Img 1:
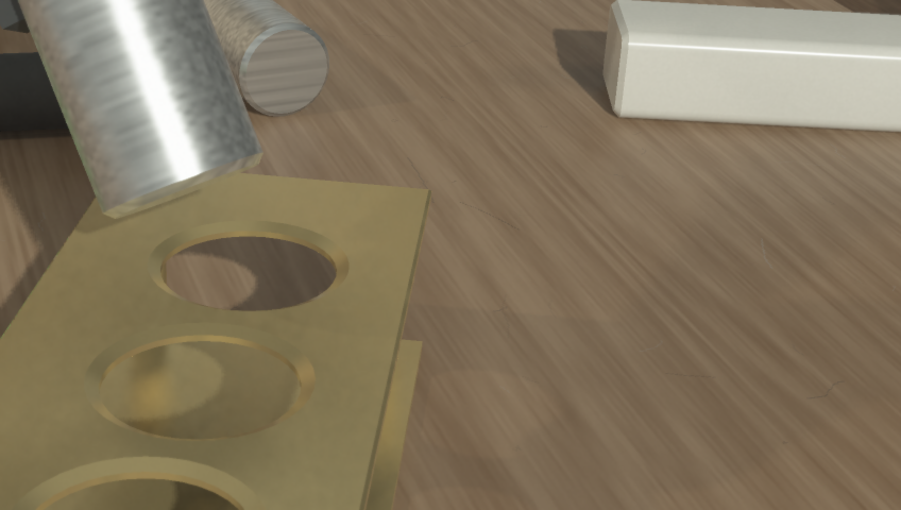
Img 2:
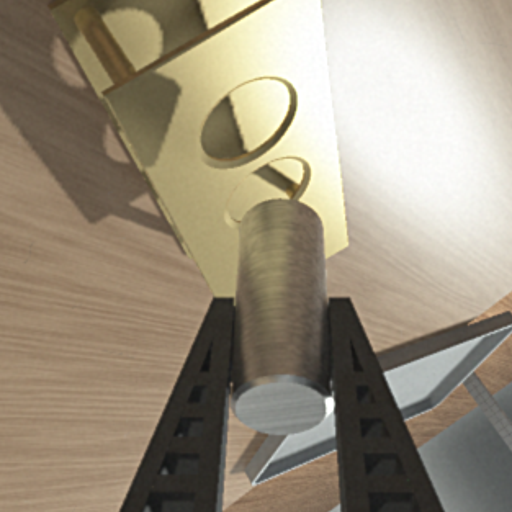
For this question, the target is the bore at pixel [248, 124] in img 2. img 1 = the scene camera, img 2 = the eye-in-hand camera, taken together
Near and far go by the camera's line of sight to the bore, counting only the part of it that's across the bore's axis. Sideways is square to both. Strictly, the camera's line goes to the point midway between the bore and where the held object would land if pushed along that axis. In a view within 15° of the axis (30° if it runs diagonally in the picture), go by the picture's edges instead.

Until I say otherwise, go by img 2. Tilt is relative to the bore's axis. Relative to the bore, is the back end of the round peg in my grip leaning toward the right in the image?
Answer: No
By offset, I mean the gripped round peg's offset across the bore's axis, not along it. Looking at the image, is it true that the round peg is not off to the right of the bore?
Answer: Yes
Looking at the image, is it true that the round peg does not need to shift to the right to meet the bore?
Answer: No
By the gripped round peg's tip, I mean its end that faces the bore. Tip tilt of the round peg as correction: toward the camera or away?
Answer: As correction, the tip should be tilted 26° toward the camera.
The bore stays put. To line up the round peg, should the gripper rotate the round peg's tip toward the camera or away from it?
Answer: Rotate the tip 26° toward the camera.
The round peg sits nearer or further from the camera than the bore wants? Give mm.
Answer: Further, 15 mm.
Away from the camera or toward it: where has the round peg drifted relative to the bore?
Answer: Away from it
